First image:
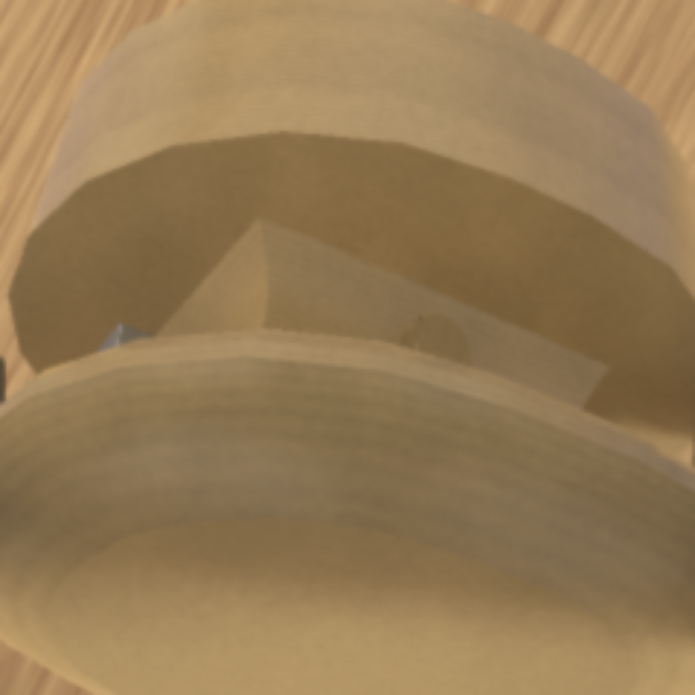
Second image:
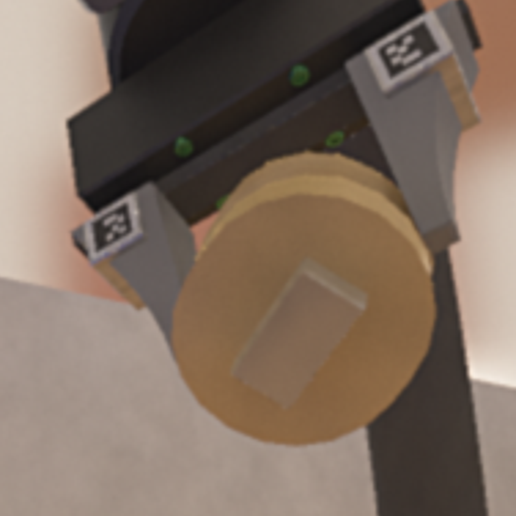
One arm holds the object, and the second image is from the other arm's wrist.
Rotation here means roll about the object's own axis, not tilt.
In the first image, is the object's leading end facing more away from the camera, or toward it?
away

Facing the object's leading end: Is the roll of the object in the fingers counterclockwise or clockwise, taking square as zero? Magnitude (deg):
counterclockwise, 29°

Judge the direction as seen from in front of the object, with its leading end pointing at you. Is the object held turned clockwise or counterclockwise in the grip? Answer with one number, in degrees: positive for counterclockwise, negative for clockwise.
29
